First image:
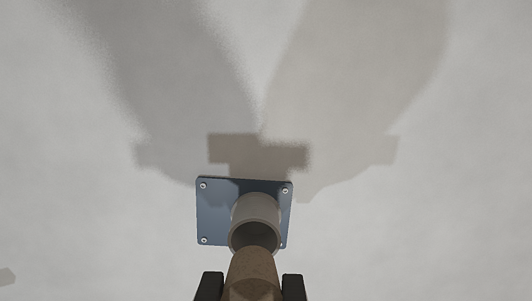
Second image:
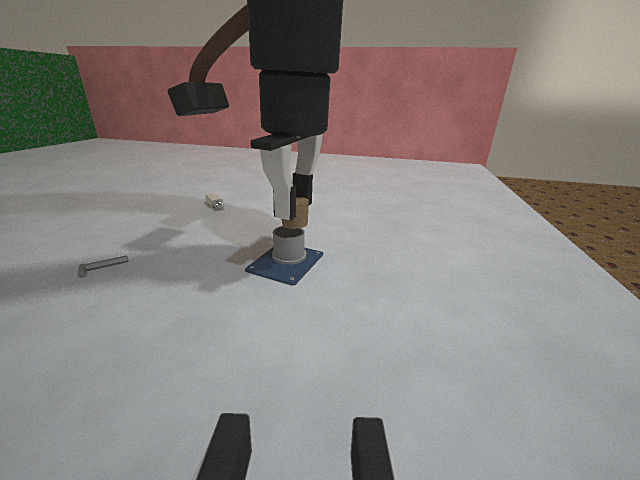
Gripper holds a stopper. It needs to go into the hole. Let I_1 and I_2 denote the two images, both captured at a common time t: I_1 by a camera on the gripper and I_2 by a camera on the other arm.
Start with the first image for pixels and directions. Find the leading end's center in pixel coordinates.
x=252, y=264
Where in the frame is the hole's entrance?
x=254, y=241
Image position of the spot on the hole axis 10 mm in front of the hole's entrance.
x=253, y=254
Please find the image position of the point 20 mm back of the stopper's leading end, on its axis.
x=252, y=296
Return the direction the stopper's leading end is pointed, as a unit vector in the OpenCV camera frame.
[-0.05, -0.23, 0.97]
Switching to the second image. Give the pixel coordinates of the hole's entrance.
x=288, y=231
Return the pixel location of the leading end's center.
x=295, y=224
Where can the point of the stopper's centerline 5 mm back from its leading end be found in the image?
x=294, y=219
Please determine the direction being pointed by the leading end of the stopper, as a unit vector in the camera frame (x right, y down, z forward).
[0.02, 0.92, 0.39]
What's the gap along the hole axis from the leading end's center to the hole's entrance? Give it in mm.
9.6 mm
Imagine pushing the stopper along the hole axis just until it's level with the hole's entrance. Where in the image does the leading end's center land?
x=295, y=233
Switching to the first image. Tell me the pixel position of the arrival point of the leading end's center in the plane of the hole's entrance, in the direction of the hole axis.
x=253, y=251
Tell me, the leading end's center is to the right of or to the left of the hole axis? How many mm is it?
0.0 mm
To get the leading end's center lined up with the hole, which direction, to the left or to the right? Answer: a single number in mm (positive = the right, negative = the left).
0.0
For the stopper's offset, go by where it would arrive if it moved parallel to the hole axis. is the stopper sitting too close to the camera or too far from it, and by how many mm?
too far from the camera, 7.5 mm
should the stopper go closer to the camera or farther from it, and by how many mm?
closer to the camera, 7.5 mm
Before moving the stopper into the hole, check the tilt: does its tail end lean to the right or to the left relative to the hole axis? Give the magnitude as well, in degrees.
right, 2°
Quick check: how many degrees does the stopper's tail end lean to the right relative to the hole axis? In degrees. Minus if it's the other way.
2
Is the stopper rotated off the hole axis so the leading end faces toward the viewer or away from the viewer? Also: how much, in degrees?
away, 4°
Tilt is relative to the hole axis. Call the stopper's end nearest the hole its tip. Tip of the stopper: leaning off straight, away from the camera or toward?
Away
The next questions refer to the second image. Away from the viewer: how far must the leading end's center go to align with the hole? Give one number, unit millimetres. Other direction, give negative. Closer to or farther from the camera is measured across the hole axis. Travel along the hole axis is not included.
3.7
